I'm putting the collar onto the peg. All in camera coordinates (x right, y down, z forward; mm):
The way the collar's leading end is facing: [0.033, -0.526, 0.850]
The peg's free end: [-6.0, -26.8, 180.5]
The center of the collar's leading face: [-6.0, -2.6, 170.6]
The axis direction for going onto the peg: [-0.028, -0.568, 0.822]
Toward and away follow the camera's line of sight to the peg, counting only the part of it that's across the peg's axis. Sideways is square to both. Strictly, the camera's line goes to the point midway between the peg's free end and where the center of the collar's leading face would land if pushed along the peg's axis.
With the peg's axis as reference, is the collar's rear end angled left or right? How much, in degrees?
4 degrees left

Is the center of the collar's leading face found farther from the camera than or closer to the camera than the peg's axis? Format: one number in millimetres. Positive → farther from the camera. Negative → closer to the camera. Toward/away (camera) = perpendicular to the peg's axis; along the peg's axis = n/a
+14.3

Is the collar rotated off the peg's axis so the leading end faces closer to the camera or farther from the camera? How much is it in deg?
3 degrees farther
